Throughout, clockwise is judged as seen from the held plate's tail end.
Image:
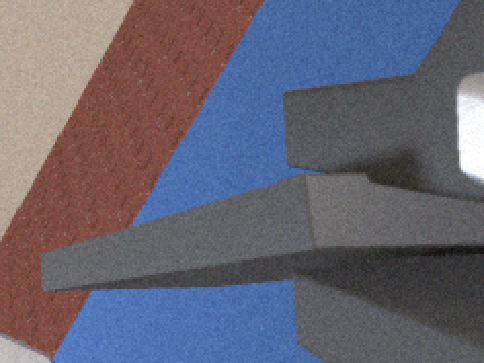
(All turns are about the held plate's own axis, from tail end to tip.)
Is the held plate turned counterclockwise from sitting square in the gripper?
no
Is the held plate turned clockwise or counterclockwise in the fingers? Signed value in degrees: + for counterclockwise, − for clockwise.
-3
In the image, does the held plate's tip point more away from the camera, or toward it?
away
